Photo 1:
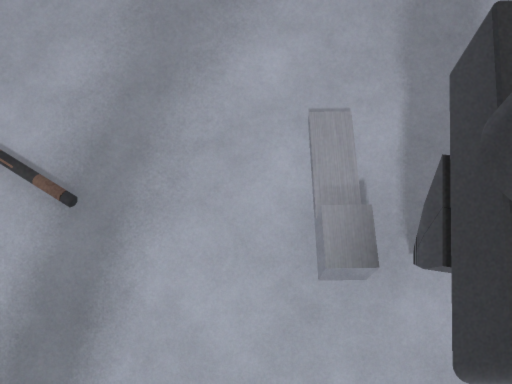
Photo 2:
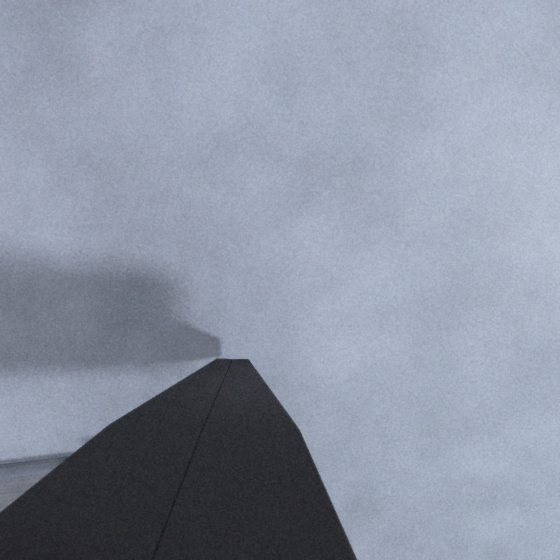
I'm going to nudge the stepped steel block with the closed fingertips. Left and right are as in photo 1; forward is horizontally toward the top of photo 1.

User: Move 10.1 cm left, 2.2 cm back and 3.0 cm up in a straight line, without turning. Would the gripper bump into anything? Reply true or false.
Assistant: true
